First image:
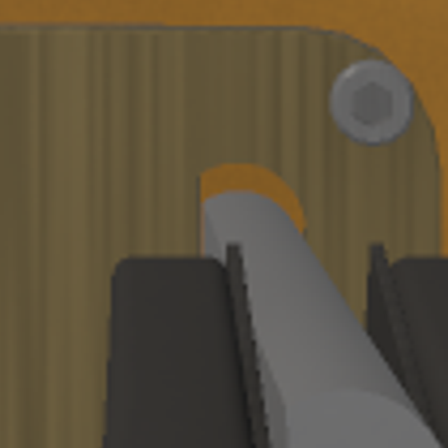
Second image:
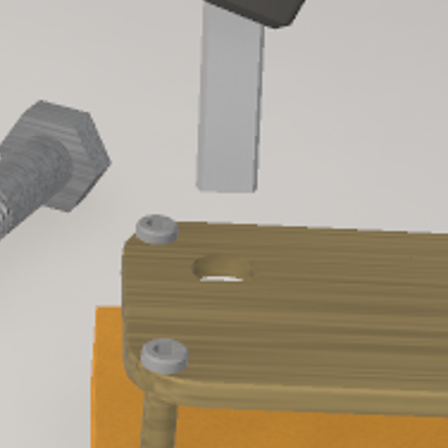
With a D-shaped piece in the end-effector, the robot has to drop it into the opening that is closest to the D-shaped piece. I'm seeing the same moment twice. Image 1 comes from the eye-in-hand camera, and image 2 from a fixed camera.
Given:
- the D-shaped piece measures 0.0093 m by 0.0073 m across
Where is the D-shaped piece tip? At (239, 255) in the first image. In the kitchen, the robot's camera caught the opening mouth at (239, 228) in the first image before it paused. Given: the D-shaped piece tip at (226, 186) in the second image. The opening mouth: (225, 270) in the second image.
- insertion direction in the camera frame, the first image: [0.10, 0.00, 0.99]
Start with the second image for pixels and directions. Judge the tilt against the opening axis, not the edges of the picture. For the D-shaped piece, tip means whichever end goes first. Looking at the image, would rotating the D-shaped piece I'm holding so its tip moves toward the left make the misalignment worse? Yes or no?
No
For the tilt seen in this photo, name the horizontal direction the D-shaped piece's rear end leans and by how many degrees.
Left, 3°
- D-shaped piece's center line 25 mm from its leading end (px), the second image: (233, 28)
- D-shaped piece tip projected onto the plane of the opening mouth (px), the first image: (242, 215)
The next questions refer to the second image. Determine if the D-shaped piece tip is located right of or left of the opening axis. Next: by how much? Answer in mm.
left, 1.1 mm
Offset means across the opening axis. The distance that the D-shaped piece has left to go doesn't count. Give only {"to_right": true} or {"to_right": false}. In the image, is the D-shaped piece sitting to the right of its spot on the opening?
{"to_right": false}
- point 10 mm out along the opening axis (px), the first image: (236, 257)
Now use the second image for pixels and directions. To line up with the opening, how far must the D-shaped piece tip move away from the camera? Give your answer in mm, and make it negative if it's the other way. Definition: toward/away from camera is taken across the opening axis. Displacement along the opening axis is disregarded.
-0.1
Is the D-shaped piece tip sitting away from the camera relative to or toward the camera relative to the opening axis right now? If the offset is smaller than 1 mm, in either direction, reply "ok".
ok
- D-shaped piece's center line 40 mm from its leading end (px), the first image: (304, 401)
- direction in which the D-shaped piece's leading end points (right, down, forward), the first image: [0.00, 0.04, 1.00]
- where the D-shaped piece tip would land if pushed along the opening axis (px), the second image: (218, 269)
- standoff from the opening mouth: 14.3 mm
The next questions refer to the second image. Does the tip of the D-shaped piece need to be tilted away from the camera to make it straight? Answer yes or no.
yes
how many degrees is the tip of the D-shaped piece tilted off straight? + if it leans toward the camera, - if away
+6°
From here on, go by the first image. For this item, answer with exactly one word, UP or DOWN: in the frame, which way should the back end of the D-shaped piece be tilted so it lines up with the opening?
DOWN
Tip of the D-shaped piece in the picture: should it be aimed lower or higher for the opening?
higher
